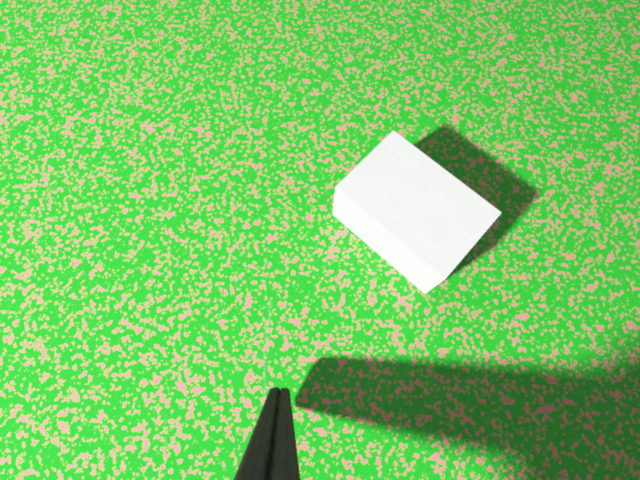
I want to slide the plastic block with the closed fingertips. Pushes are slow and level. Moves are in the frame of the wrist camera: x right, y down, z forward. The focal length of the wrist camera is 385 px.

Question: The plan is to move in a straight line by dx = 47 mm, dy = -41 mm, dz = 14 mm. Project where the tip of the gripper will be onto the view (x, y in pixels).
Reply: (438, 249)

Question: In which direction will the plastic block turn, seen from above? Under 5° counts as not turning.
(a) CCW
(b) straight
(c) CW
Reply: a

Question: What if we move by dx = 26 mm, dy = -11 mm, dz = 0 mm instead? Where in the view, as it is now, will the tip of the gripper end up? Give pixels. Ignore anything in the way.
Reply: (375, 359)

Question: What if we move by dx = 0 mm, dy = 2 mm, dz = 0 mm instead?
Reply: (280, 407)
